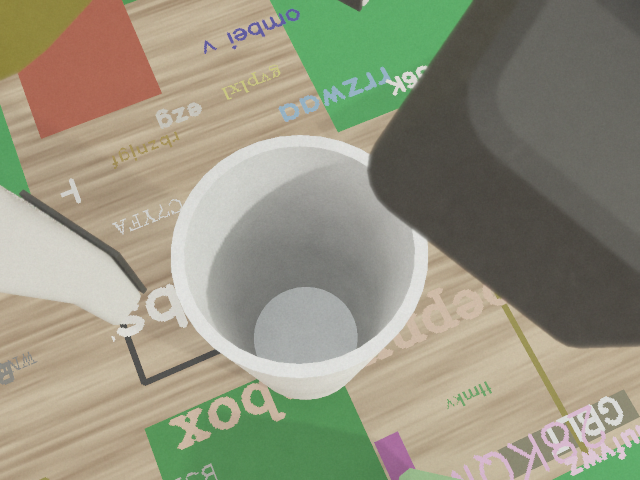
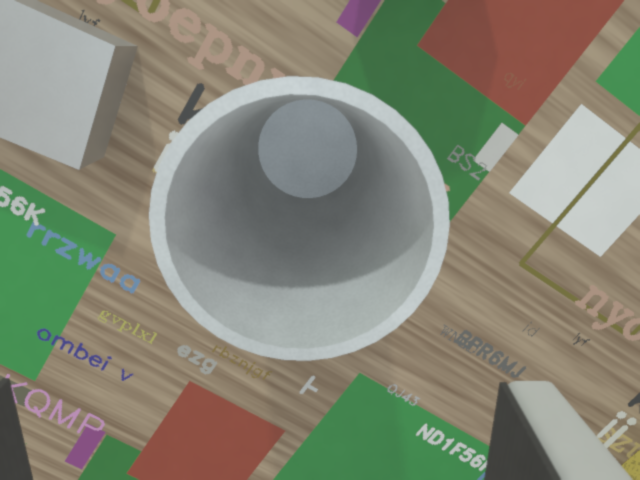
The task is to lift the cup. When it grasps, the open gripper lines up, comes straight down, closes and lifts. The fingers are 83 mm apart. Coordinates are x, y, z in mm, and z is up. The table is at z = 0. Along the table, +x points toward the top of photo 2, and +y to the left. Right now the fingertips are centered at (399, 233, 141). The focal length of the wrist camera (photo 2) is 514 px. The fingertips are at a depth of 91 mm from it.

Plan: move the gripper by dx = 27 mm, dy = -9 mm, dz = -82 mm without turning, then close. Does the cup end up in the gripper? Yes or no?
Yes

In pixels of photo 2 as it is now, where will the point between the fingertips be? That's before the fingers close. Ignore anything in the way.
(310, 177)

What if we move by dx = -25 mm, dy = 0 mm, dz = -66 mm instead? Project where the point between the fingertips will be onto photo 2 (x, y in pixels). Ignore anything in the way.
(283, 349)

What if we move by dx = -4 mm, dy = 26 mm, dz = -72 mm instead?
(199, 281)

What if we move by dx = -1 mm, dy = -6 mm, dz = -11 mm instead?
(294, 397)
